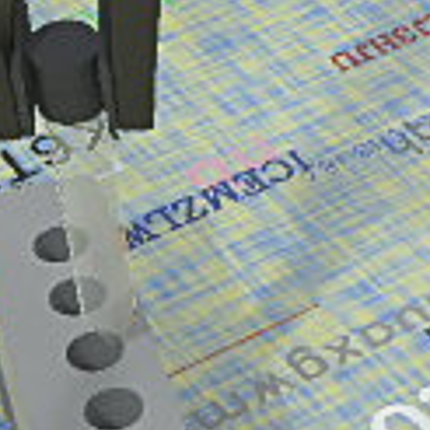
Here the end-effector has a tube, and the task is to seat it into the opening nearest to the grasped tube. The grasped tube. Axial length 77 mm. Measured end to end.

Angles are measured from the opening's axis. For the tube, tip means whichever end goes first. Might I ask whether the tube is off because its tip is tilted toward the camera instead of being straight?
No

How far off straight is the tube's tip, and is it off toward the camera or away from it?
5°, away from the camera

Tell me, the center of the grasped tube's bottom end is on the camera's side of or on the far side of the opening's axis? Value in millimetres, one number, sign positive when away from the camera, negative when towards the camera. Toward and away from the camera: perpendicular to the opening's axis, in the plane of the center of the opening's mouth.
+2

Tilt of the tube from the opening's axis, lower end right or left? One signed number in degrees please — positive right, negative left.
+1

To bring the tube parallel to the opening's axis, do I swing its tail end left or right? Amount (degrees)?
right, 1 deg
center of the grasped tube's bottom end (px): (114, 340)
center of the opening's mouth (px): (95, 351)
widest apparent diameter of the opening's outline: 60 px
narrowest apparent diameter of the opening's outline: 40 px
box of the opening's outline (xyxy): [65, 330, 124, 371]
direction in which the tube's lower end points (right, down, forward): [-0.01, 0.71, 0.71]
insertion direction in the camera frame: [0.00, 0.77, 0.64]

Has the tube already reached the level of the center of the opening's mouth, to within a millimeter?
yes
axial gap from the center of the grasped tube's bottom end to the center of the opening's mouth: 0 mm
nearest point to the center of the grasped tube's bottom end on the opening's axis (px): (95, 350)
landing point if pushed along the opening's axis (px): (115, 341)
